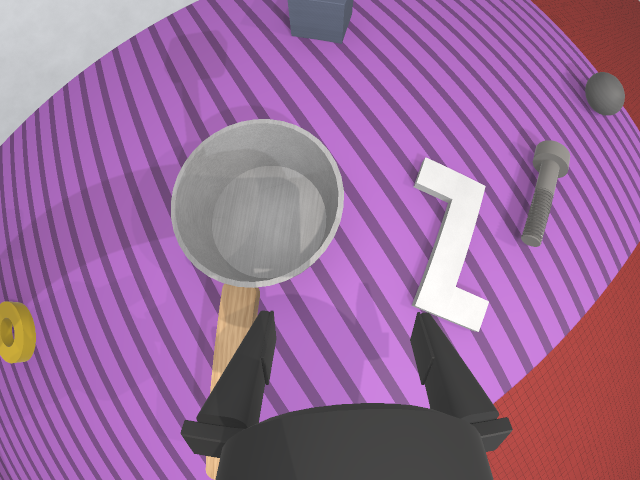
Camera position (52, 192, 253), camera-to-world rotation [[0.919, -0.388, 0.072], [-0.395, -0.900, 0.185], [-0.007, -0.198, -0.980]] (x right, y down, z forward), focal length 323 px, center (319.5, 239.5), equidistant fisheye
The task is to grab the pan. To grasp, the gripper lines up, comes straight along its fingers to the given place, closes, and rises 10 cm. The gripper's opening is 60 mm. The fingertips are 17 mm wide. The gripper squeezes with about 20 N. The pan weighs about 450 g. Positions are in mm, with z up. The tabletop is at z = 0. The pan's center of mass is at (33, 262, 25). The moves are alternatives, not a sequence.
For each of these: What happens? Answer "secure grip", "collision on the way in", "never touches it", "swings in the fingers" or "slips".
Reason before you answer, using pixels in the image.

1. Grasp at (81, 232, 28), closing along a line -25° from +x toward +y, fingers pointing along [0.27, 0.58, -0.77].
Open fingertips: (296, 235) and (379, 237)
Their height above the table: 28 mm
Way in: a finger hits the pan at (281, 280).
Answer: collision on the way in

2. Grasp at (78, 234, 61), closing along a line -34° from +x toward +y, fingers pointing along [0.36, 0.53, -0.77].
Open fingertips: (286, 214) and (381, 232)
Their height above the table: 61 mm
Way in: clear.
The fingers overlap it by 8 mm from their tips.
Width at the pads: 6 mm
Once gripped, the pads press on it about 5° from head-on.
Weight: about 450 g
Center of mass: (260, 225)
That's more twist than the pads can resist.
Answer: swings in the fingers
